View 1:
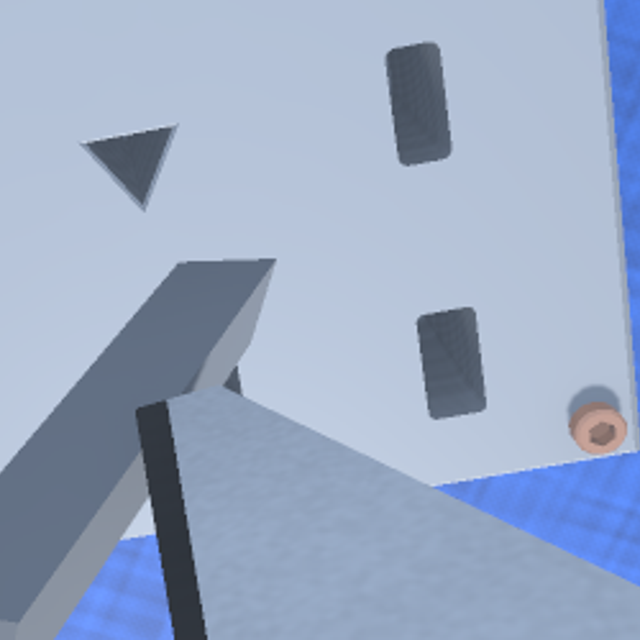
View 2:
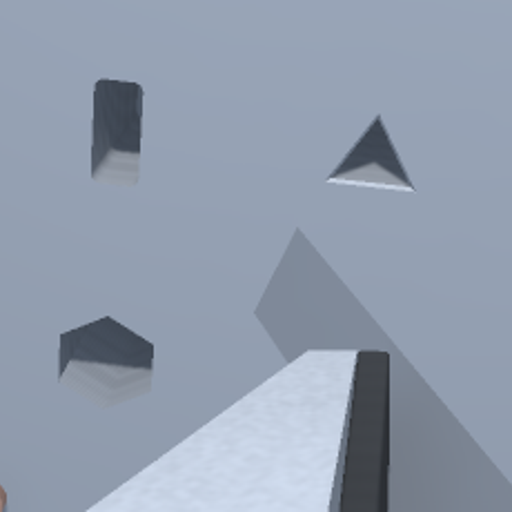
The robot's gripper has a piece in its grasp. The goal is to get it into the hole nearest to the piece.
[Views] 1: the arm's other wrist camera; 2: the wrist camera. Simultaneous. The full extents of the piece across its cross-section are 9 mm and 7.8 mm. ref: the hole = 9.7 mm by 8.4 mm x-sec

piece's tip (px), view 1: [234, 288]
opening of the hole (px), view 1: [133, 159]
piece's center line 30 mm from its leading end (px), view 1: [65, 517]
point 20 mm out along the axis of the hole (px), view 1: [155, 240]
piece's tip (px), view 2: [298, 275]
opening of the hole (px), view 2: [373, 162]
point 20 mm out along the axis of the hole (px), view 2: [361, 246]
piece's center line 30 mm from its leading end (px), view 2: [470, 497]
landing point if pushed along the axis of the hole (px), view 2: [328, 147]
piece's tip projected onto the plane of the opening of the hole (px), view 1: [186, 160]
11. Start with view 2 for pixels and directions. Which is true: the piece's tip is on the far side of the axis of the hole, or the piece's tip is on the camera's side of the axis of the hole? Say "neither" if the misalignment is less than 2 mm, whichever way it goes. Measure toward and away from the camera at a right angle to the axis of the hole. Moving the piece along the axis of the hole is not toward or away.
neither
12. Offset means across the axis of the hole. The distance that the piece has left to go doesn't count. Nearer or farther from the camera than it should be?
nearer
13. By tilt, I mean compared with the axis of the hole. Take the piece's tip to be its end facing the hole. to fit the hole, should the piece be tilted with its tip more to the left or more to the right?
right
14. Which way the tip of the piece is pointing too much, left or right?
It points too much to the left.
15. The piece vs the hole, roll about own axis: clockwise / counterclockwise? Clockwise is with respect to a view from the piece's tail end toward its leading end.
counterclockwise
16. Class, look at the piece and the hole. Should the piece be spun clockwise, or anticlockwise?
clockwise
